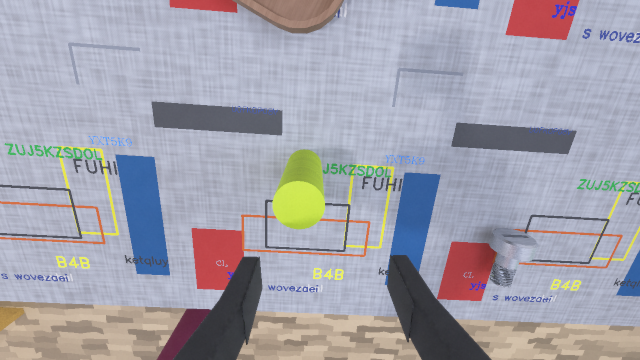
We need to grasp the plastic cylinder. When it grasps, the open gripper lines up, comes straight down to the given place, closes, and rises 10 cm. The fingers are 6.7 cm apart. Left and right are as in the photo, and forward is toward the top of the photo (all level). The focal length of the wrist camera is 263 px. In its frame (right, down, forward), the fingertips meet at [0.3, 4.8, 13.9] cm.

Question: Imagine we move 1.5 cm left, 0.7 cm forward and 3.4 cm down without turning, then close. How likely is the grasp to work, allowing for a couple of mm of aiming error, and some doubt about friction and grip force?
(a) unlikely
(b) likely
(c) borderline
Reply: a

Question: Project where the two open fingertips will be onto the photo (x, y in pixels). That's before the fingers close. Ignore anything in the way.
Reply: [246, 229] and [351, 228]

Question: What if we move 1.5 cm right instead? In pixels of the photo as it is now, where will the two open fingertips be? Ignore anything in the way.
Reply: [289, 272] and [416, 271]

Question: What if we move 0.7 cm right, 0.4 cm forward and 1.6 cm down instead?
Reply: [277, 249] and [393, 248]

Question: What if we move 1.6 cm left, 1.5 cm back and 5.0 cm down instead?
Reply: [253, 244] and [346, 244]

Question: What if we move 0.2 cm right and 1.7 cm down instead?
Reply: [270, 253] and [383, 252]

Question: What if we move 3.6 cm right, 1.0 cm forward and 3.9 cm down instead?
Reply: [326, 220] and [428, 220]

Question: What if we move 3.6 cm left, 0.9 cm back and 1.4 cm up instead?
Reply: [181, 308] and [319, 306]

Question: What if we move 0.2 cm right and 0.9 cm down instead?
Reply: [267, 262] and [387, 260]

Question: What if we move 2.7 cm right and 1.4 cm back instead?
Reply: [313, 293] and [435, 292]
